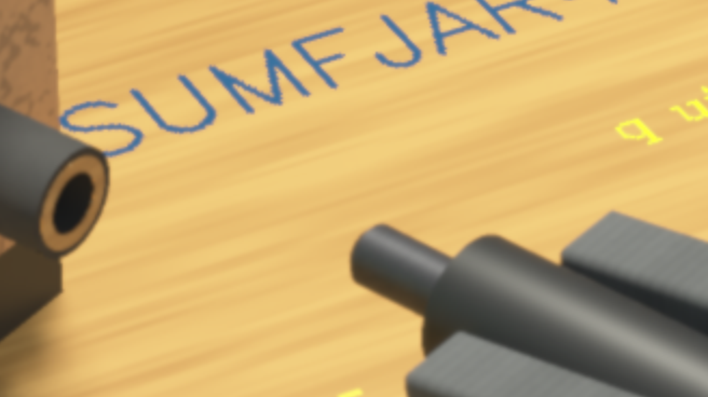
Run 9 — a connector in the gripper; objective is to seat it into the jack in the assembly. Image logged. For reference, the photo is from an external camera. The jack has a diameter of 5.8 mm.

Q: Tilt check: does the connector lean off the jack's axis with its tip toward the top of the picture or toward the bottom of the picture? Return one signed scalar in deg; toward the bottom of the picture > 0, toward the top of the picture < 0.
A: -2
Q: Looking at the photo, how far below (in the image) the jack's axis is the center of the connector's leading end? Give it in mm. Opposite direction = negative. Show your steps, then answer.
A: Tip at (364, 250), jack at (72, 203)
Gap along the axis ≈ 26.7 mm
Pushed straight in, it lands at (107, 134)
Its miss has a component of 76.8 px toward the top of the picture
Scale that way ≈ 11.82 px/mm
Offset = 76.8 / 11.82 = 6.5 mm
Answer: -6.5
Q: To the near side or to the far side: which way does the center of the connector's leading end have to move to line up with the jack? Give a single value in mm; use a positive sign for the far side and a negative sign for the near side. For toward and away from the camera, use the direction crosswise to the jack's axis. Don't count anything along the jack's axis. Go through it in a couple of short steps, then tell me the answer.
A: Tip at (364, 250), jack at (72, 203)
Gap along the axis ≈ 26.7 mm
Pushed straight in, it lands at (107, 134)
Its miss has a component of 2.9 px to the far side
Scale that way ≈ 6.07 px/mm
Offset = 2.9 / 6.07 = 0.5 mm
Answer: -0.5
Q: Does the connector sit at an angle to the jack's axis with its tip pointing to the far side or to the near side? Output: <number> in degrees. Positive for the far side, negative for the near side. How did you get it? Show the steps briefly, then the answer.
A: If it were straight, the connector would be seen about 63° from end-on
It's seen about 58° from end-on
Its back end leans 63 - 58 = 5° to the near side, so its tip points to the far side
Answer: 5
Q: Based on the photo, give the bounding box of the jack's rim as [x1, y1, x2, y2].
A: [51, 171, 93, 234]
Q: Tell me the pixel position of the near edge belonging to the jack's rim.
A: (56, 196)
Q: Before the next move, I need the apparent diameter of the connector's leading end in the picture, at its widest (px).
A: 47
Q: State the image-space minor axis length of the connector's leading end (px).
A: 24
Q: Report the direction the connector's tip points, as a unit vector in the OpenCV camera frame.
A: [-0.77, -0.42, 0.49]
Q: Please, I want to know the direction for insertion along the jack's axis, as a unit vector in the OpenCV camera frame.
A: [-0.82, -0.40, 0.41]
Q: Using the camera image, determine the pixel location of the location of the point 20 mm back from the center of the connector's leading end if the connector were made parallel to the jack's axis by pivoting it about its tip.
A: (568, 342)
